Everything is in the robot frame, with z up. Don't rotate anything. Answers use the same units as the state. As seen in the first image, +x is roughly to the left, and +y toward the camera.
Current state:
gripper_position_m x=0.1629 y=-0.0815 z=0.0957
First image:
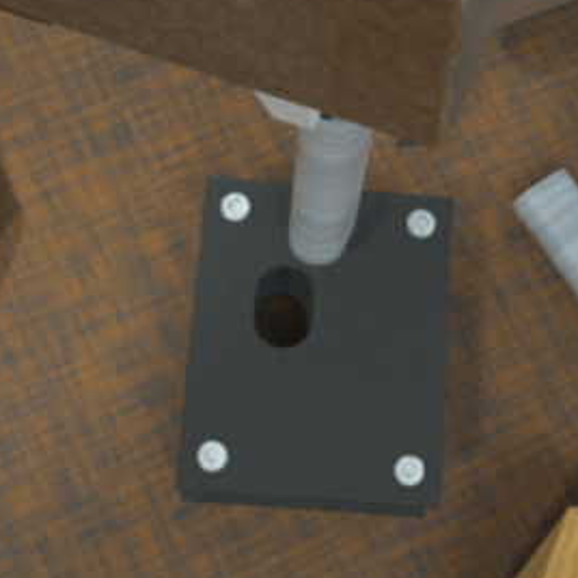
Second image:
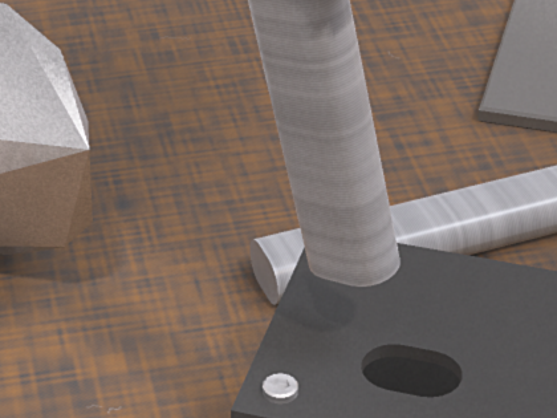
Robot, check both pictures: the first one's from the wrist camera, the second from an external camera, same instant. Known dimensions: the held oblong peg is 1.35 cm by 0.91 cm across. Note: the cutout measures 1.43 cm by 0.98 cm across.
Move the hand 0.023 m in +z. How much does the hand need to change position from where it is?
x=0.0000 y=0.0000 z=0.0230
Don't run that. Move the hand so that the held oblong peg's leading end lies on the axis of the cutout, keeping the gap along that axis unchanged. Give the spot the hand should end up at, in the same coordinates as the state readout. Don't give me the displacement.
x=0.1674 y=-0.0714 z=0.0957
